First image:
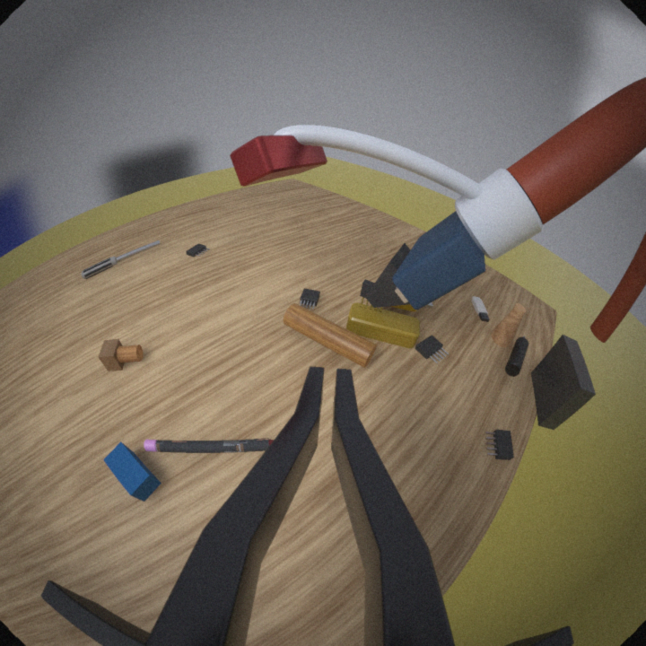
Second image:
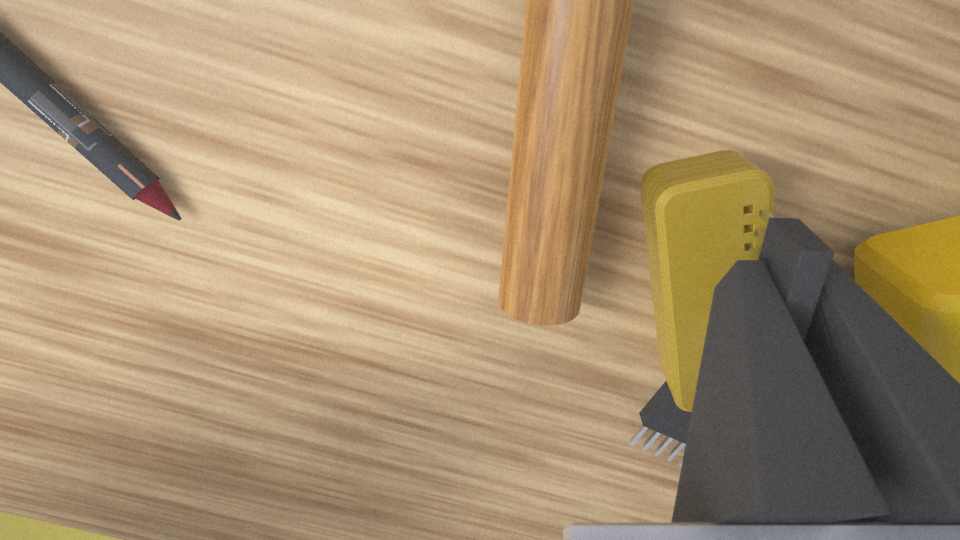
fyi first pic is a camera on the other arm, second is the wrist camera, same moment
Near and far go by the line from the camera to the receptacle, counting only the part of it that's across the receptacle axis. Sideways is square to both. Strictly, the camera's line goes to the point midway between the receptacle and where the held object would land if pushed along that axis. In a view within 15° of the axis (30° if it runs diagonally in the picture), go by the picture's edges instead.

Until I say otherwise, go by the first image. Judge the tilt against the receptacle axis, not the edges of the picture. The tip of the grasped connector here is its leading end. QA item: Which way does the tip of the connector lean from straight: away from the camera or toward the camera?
The tip leans 2.6° away from the camera.
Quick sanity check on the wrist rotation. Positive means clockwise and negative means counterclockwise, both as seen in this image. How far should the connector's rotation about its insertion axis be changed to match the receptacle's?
-13.5°
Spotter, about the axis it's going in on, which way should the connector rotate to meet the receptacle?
Counterclockwise
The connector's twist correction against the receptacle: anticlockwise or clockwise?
The twist correction is anticlockwise.
